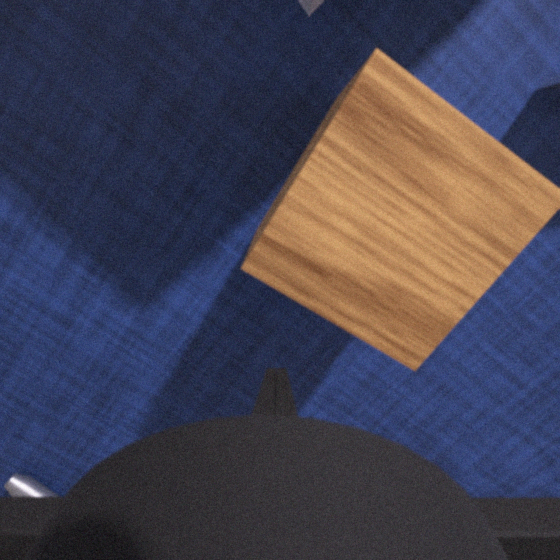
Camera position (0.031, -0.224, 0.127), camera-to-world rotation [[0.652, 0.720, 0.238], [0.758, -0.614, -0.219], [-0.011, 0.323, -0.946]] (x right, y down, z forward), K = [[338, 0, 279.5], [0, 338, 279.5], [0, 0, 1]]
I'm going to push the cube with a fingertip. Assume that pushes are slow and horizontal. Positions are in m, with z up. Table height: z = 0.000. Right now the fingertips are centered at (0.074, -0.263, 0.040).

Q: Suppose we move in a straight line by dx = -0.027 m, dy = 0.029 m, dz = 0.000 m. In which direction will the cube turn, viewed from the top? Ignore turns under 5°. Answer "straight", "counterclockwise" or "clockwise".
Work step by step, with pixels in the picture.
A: The push goes from (276, 372) to (294, 243).
In the picture, it goes mostly up.
The center of mass is at (370, 216). Projected to the push's height, it's at (384, 225).
The push's line passes left of the center of mass.
Pushing up, left of the center of mass, turns it clockwise.
Answer: clockwise
